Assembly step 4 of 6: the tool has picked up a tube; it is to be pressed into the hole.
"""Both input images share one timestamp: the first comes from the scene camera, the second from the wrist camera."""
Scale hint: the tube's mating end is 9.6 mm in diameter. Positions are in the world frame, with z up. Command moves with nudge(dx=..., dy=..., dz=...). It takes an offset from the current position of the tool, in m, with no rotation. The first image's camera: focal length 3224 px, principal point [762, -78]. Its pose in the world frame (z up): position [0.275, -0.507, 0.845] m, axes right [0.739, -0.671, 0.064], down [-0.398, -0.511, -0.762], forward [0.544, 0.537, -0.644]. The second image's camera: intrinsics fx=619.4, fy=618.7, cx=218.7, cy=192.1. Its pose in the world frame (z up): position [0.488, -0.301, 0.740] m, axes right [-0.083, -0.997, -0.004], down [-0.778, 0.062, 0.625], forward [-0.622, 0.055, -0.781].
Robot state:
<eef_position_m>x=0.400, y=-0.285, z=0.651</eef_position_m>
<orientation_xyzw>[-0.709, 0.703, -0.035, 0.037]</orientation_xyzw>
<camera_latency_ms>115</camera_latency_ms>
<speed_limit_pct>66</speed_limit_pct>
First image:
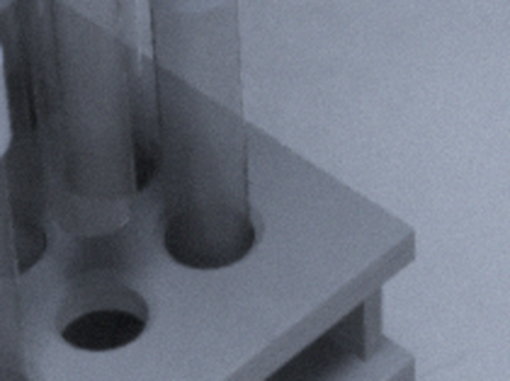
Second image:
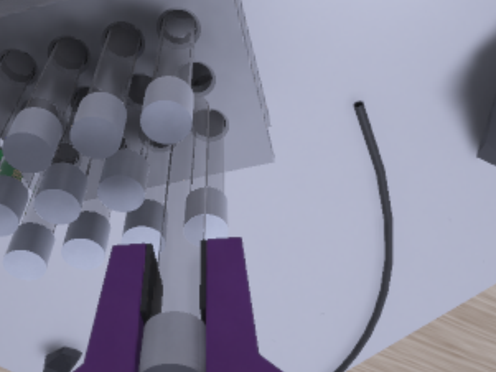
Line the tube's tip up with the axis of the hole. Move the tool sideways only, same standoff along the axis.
nudge(dx=0.000, dy=0.000, dz=0.000)
